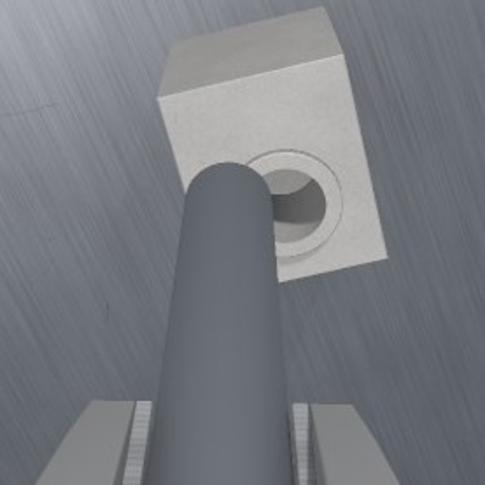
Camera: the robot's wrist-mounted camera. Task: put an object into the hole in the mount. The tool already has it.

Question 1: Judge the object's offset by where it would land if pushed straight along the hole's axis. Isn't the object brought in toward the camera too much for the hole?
Yes

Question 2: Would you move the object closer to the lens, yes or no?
No

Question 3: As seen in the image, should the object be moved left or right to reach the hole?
Right

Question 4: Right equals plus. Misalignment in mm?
-12 mm

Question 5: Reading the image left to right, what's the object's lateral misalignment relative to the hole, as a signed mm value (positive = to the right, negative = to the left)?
-12 mm
